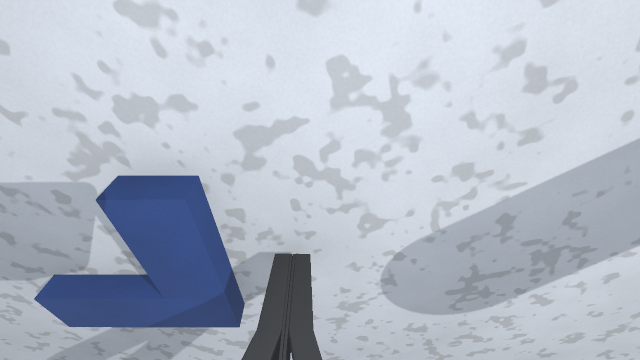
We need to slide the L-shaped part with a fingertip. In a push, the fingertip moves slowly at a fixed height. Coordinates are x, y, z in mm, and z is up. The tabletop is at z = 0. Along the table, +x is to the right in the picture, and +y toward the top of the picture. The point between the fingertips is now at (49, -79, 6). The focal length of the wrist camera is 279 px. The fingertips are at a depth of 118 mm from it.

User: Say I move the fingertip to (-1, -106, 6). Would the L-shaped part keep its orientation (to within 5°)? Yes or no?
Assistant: No
